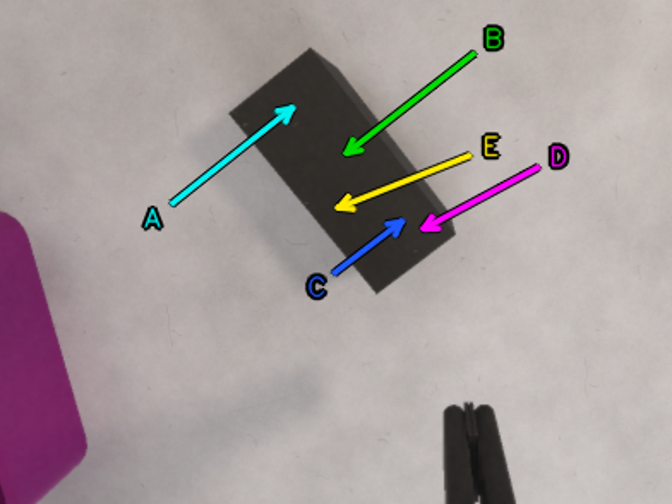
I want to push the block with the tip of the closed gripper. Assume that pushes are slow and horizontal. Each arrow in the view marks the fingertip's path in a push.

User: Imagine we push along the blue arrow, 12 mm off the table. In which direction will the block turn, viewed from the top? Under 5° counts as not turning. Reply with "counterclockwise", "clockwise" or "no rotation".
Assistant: counterclockwise
